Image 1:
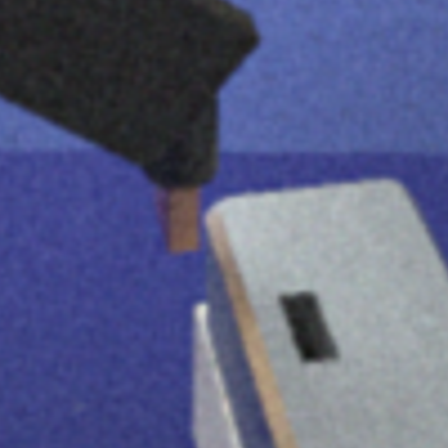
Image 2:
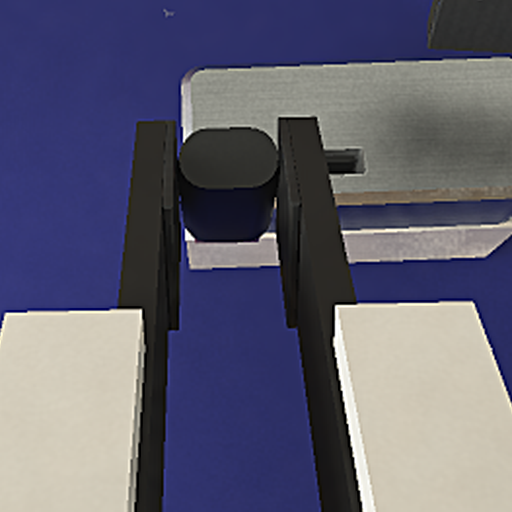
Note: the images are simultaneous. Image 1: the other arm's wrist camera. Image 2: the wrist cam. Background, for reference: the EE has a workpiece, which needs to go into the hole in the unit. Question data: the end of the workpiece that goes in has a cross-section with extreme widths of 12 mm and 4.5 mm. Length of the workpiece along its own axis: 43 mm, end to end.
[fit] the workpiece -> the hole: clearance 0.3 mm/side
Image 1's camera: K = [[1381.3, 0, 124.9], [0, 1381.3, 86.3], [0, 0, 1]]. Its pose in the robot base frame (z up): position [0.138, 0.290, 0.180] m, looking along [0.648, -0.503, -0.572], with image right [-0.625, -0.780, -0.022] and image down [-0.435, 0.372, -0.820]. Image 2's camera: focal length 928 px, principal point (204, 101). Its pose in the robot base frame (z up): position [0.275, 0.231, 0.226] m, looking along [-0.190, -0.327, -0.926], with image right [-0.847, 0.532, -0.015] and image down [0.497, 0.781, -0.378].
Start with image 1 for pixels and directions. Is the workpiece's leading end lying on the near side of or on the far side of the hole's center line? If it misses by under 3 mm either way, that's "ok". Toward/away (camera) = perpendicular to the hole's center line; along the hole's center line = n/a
far side

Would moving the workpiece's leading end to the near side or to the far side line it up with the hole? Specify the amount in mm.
near side, 17.5 mm

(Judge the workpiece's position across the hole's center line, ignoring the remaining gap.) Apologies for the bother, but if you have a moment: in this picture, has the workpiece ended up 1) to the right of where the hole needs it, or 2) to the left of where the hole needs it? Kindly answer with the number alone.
2

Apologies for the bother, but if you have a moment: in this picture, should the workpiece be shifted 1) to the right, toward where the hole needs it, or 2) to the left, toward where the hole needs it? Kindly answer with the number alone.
1

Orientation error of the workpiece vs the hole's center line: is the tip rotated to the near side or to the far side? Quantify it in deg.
0 degrees
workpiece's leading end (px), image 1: (176, 224)
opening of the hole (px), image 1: (308, 326)
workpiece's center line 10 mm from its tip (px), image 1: (176, 168)
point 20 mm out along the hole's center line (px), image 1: (316, 206)
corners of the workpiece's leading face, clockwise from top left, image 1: (154, 199), (185, 196), (200, 251), (167, 255)
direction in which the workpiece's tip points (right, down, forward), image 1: [0.02, 0.82, 0.57]
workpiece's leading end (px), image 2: (226, 231)
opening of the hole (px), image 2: (332, 162)
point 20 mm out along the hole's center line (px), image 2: (344, 125)
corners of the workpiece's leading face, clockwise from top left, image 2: (194, 220), (257, 219), (258, 242), (194, 244)
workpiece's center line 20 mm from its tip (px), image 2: (227, 202)
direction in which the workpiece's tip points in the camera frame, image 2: [0.01, 0.38, 0.93]
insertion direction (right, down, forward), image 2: [0.01, 0.38, 0.93]
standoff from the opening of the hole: 1.2 mm
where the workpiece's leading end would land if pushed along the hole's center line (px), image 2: (226, 233)
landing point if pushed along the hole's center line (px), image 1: (176, 231)
